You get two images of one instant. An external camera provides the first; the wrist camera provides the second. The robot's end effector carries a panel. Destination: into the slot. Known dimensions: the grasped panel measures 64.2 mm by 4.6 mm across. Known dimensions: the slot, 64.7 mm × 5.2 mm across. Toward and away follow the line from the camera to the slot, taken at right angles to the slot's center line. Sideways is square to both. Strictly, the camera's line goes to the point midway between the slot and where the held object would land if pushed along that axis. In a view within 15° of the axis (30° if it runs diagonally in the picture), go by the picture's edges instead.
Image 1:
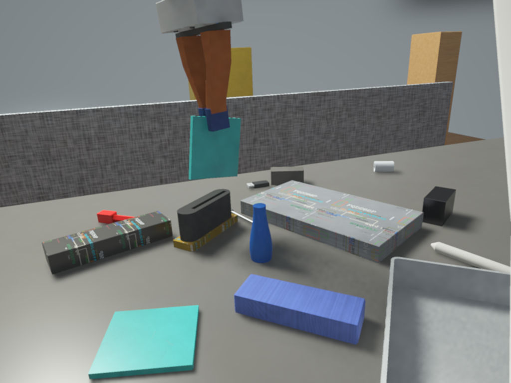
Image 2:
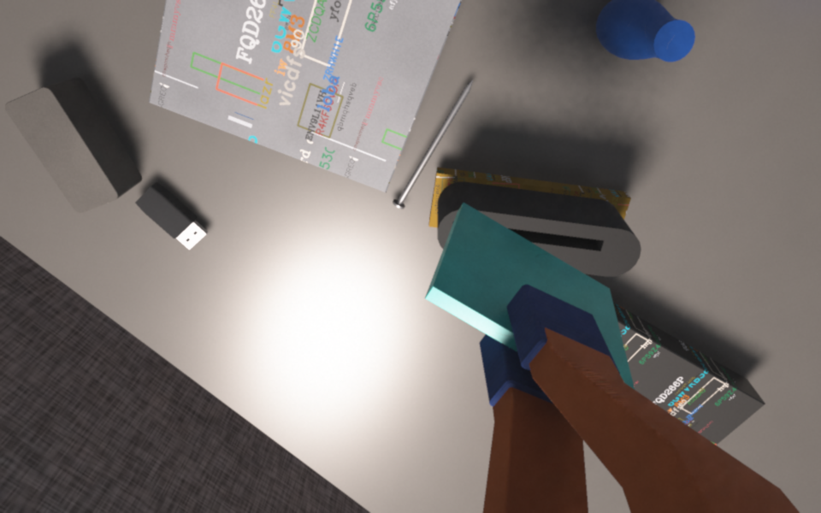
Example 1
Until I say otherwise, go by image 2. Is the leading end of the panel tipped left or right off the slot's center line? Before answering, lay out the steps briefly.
Leading end at (533, 250)
20 mm back along its center line: (533, 273)
If it were straight, that would be at (542, 276)
The difference has a component of 7.5 px left
At about 2.95 px/mm, that's 7.5 / 2.95 = 2.5 mm
Its rear end leans asin(2.5 / 20) = 7° that way, so its leading end points right
So: Right
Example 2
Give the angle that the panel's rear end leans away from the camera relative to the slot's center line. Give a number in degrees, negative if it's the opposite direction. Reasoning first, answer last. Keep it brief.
Leading end at (533, 250)
20 mm back along its center line: (533, 273)
If it were straight, that would be at (542, 276)
The difference has a component of 5.2 px towards the camera
At about 2.49 px/mm, that's 5.2 / 2.49 = 2.1 mm
Its rear end leans asin(2.1 / 20) = 6° that way, so its leading end points away from the camera
So: -6
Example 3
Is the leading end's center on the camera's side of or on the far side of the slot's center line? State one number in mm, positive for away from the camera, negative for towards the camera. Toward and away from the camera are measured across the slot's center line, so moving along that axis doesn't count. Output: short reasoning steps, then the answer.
Image 2: leading end at (533, 250), slot at (527, 236)
Image 1: leading end at (214, 177), slot at (209, 199)
Let g be the gap along the axis, d the offset away from image 2's camera, and s the offset to the right in image 2
s ≈ 0.6 mm
In image 2 it looks 5.7 mm out along the axis: 0.45 g + 0.89 d = 5.7
In image 1 it looks 24.6 mm out along the axis: 0.94 g + 0.06 d - 0.35 s = 24.6
Solving: g = 26.9 mm, d = -7.2 mm
So: -7.2
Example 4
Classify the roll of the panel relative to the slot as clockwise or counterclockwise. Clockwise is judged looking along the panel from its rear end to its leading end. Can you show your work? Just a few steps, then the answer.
Across its leading end, its midline runs from (460, 207) to (605, 292)
Matched to the slot, that would run from (450, 233) to (620, 267)
So it's rolled about 21° clockwise
So: Clockwise
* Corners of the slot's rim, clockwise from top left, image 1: (190, 208), (223, 190), (226, 191), (194, 209)
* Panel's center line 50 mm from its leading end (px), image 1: (216, 134)
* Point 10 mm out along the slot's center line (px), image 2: (530, 246)
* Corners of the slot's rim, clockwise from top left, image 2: (453, 221), (604, 240), (600, 251), (451, 232)
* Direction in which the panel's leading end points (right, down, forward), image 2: [0.20, -0.41, 0.89]
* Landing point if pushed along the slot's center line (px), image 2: (524, 221)
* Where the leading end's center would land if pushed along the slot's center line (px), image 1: (215, 199)
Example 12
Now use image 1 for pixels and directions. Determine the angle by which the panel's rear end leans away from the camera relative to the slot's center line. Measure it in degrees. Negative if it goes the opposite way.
6
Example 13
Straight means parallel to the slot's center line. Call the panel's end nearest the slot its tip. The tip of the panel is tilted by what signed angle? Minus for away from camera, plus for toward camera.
+6°
